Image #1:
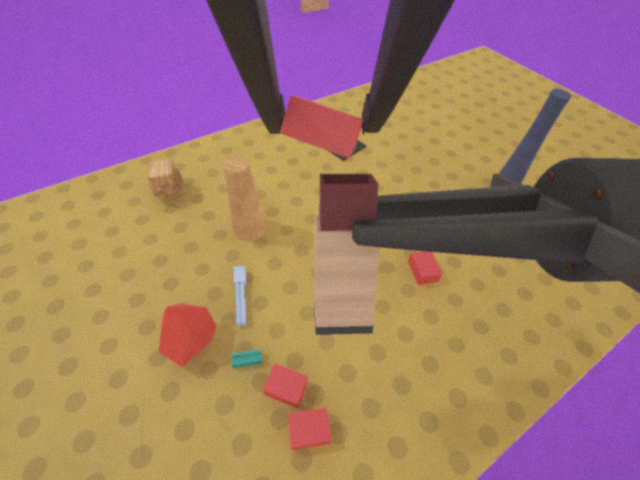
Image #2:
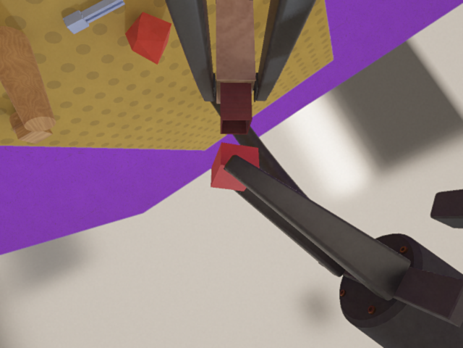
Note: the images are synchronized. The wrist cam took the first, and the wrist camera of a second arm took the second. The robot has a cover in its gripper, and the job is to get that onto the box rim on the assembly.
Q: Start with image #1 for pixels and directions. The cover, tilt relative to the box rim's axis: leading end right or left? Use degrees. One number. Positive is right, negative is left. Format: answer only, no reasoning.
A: -18
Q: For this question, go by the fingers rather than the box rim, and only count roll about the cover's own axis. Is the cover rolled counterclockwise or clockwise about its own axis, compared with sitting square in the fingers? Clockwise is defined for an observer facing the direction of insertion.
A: Clockwise
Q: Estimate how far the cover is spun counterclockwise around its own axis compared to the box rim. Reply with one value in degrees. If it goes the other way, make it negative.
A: -12
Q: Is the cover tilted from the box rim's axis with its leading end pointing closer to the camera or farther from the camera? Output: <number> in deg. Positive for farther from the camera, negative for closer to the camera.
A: -3
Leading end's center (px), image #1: x=318, y=143
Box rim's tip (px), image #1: x=347, y=178
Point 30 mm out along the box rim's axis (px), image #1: x=350, y=115
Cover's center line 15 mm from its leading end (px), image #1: x=328, y=112
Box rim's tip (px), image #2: x=235, y=127
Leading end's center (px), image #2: x=233, y=157
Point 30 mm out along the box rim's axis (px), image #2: x=235, y=171
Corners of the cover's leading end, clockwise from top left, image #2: x=221, y=141, x=258, y=147, x=243, y=171, x=211, y=166
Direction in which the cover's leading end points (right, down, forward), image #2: [0.00, -0.88, 0.48]
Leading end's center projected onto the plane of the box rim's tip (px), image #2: x=233, y=134
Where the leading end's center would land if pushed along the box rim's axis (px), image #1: x=318, y=178
